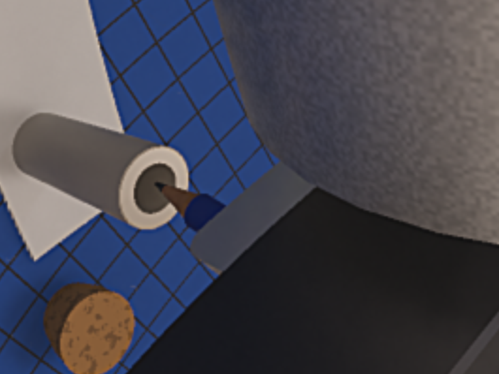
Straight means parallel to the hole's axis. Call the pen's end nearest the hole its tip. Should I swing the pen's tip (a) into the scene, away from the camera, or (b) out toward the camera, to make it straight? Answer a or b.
a
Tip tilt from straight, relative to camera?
9° toward the camera.
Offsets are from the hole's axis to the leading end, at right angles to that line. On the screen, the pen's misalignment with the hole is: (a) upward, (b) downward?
(a) upward
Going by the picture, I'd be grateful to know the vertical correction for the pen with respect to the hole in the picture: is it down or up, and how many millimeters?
Down, 1.3 mm
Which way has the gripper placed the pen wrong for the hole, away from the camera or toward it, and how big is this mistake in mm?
Toward the camera, 6.2 mm.
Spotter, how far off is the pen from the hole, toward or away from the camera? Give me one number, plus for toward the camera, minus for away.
+6.2 mm
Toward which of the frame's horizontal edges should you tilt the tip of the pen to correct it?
Toward the bottom edge
